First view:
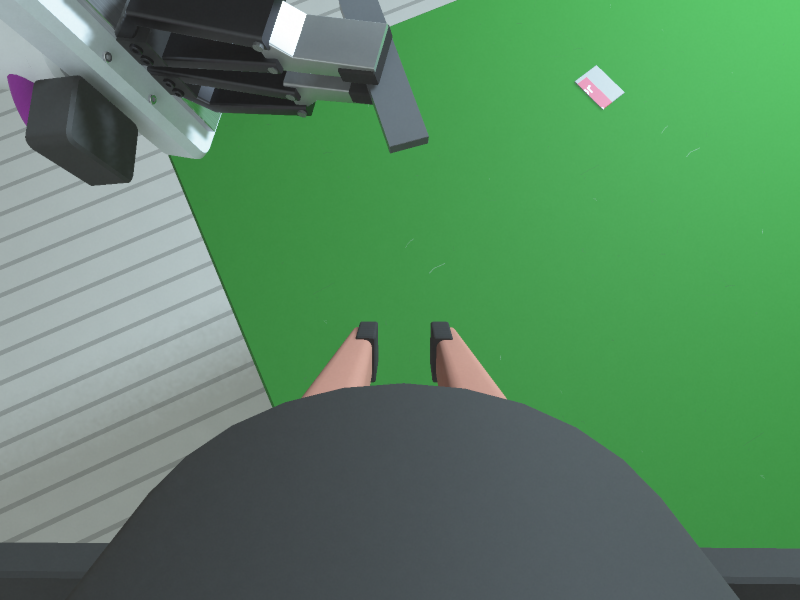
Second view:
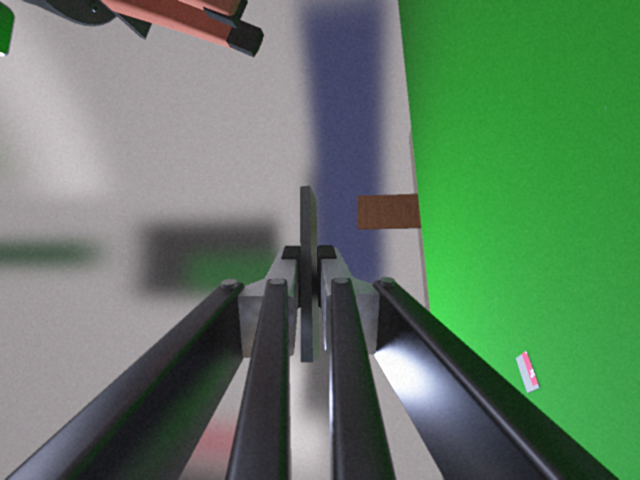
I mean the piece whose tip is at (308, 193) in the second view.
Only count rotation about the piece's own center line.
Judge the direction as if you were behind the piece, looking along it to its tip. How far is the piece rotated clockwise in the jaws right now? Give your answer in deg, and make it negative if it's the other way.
-12

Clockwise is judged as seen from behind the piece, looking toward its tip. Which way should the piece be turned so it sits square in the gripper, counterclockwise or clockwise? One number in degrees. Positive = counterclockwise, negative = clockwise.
-12
